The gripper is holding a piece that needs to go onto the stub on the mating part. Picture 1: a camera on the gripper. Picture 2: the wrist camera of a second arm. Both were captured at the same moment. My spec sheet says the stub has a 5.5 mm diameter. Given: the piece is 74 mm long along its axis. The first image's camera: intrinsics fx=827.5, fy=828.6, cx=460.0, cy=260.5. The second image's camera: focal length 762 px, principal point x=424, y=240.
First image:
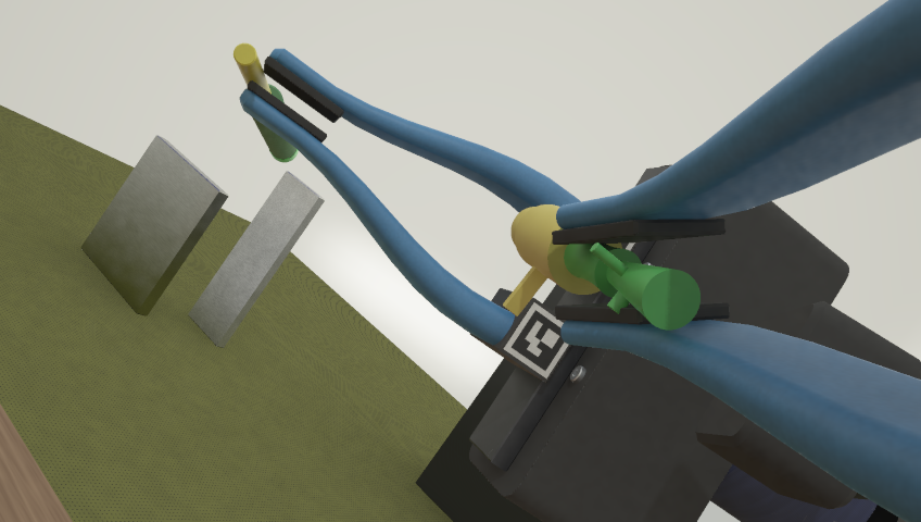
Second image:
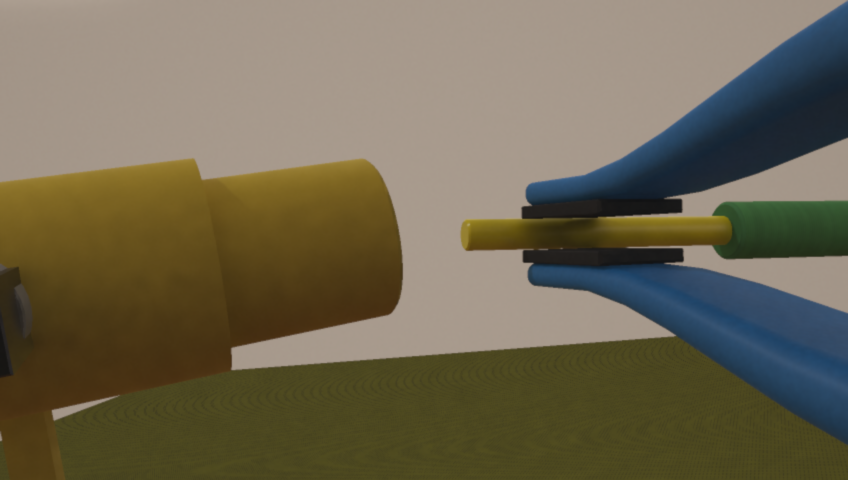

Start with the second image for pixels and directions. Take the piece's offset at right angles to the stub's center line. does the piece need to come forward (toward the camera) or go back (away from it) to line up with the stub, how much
back, 77.3 mm
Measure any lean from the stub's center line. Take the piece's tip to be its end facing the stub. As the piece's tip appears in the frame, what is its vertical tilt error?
Tip tilted up
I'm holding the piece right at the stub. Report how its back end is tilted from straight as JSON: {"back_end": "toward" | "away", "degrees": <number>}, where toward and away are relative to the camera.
{"back_end": "toward", "degrees": 6}
